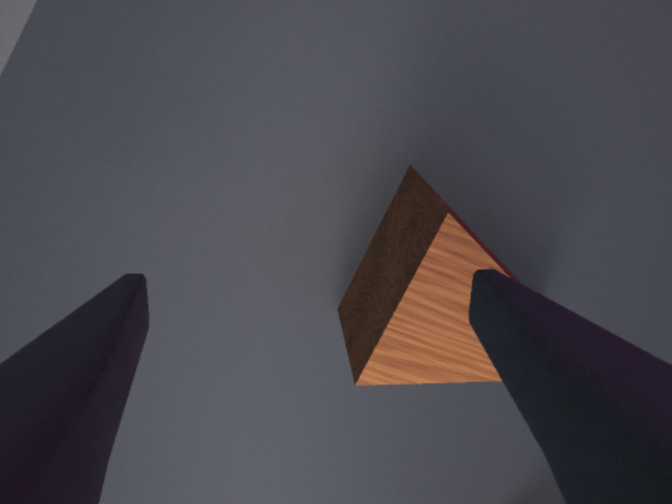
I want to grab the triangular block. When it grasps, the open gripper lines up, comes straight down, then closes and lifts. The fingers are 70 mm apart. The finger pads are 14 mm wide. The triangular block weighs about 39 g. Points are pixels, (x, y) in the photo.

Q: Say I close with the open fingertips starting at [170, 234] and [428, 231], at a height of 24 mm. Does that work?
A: No.
